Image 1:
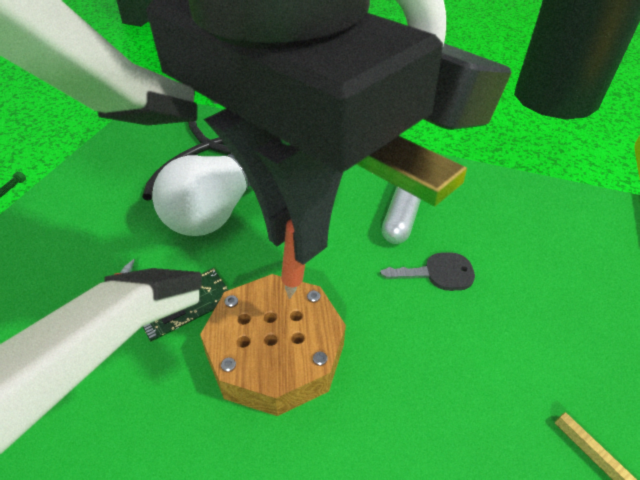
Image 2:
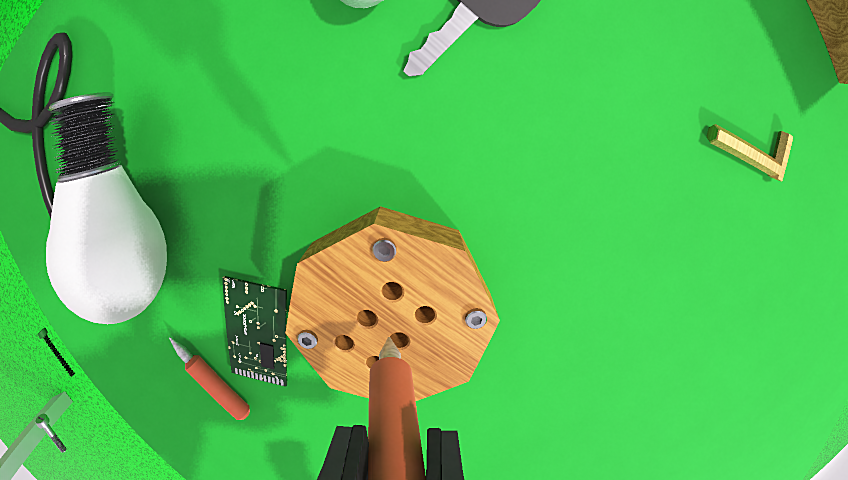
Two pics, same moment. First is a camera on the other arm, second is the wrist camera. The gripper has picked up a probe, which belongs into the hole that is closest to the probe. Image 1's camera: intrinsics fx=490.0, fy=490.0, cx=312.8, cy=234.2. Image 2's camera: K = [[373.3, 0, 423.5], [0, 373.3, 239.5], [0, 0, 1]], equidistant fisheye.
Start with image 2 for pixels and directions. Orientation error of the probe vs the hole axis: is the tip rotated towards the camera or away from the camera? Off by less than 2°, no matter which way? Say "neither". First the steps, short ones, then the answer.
If it were straight, the probe would be seen about 36° from end-on
It's seen about 33° from end-on
Its rear end leans 36 - 33 = 3° towards the camera, so its tip points away from the camera
Final answer: Away
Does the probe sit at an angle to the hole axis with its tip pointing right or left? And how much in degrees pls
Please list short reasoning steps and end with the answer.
Tip at (389, 338)
30 mm back along its center line: (393, 417)
If it were straight, that would be at (379, 422)
The difference has a component of 12.7 px right
At about 4.98 px/mm, that's 12.7 / 4.98 = 2.6 mm
Its rear end leans asin(2.6 / 30) = 5° that way, so its tip points left
Final answer: 5° left
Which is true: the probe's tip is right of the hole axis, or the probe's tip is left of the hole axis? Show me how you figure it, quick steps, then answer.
Tip at (389, 338), hole at (391, 292)
Gap along the axis ≈ 18.1 mm
Pushed straight in, it lands at (393, 303)
Its miss has a component of 2.7 px right
Scale that way ≈ 3.26 px/mm
Offset = 2.7 / 3.26 = 0.8 mm
Final answer: Right
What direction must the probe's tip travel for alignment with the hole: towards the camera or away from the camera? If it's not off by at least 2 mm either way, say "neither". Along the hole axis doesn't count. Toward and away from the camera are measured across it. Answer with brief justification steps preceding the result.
Image 2: tip at (389, 338), hole at (391, 292)
Image 1: tip at (289, 298), hole at (296, 315)
Let g be the gap along the axis, d the offset away from image 2's camera, and s the offset to the right in image 2
s ≈ 0.8 mm
In image 2 it looks 12.4 mm out along the axis: 0.49 g + 0.87 d - 0.01 s = 12.4
In image 1 it looks 8.0 mm out along the axis: 0.58 g - 0.46 d - 0.68 s = 8.0
Solving: g = 18.0 mm, d = 4.1 mm
Final answer: Towards
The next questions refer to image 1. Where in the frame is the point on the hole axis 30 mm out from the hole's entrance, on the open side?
(295, 277)
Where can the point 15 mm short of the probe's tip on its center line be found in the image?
(291, 279)
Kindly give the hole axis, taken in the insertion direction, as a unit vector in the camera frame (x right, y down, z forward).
[-0.01, 0.70, 0.71]
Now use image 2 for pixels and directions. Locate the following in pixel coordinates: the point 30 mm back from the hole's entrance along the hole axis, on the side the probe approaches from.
(383, 353)
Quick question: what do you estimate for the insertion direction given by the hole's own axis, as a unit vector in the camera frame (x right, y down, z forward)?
[-0.01, -0.36, 0.93]
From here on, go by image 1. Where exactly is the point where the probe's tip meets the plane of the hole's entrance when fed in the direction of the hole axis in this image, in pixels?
(290, 320)
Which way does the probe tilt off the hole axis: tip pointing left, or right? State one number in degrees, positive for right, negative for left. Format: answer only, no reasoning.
-6
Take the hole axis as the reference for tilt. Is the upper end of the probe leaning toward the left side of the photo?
No
